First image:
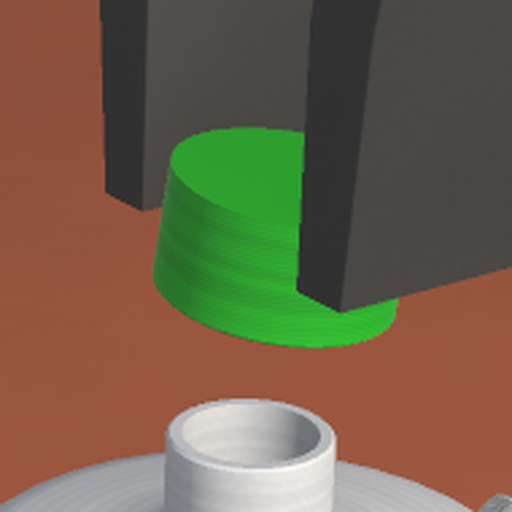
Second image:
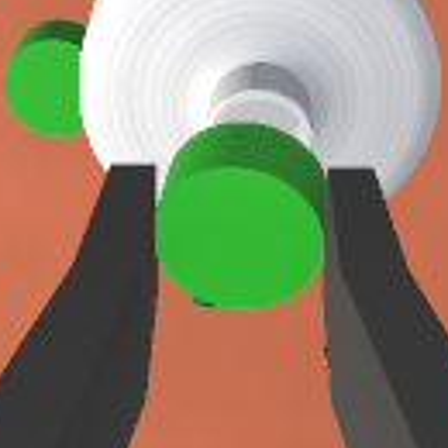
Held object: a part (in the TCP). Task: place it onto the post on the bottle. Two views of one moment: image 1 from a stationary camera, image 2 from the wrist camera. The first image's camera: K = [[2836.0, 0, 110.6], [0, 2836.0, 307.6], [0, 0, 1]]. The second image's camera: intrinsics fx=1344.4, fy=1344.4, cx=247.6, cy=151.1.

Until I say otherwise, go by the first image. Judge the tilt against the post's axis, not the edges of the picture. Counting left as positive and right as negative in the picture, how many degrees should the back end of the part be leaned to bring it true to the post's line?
7°
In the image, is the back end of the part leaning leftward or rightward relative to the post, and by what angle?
Rightward, 7°
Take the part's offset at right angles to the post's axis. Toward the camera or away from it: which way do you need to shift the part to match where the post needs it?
Away
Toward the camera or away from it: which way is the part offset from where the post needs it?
Toward
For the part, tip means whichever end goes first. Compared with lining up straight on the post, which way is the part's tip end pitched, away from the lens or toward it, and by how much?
Away from the lens, 2°
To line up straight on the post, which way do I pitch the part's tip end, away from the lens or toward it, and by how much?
Toward the lens, 2°
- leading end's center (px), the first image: (273, 293)
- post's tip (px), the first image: (251, 432)
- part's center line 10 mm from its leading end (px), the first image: (292, 188)
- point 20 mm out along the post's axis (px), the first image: (259, 223)
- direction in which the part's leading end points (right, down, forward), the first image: [-0.14, 0.89, 0.42]
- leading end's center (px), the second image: (247, 191)
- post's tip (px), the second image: (259, 139)
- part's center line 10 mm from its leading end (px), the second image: (238, 235)
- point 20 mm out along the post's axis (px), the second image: (260, 211)
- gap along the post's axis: 13.9 mm
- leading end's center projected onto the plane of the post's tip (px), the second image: (247, 142)
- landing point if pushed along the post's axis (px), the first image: (266, 438)
